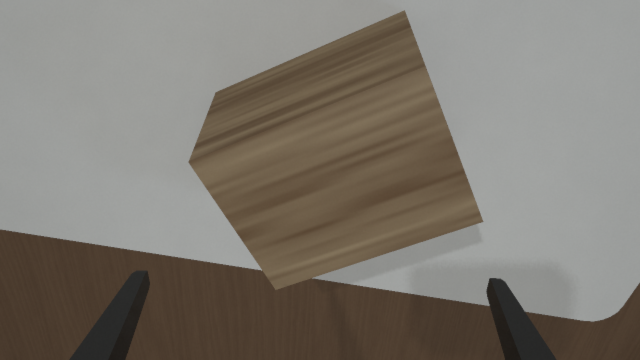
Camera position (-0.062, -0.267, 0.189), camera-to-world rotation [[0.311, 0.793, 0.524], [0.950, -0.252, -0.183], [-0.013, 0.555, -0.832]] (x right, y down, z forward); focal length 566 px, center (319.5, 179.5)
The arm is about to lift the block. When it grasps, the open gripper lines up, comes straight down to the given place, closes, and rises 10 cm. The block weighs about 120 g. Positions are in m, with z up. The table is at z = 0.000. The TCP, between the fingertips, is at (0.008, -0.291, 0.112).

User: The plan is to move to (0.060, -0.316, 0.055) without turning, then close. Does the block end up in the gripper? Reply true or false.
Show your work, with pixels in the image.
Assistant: Open fingertips: (201, 283) and (394, 287)
Their height above the table: 0.055 m
Way in: clear.
Between the pads: nothing. They close 0.006 m short of it.
Answer: false
